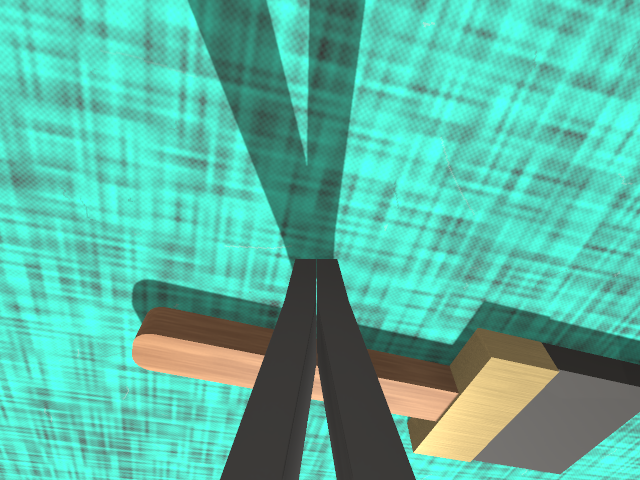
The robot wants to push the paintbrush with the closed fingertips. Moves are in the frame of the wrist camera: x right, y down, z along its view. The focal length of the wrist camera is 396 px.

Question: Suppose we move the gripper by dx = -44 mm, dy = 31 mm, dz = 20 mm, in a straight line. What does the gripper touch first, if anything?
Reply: The paintbrush

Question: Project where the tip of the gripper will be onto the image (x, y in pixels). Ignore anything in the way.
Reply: (191, 373)

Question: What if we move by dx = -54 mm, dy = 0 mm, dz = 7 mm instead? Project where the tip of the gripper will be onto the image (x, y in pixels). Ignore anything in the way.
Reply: (146, 287)
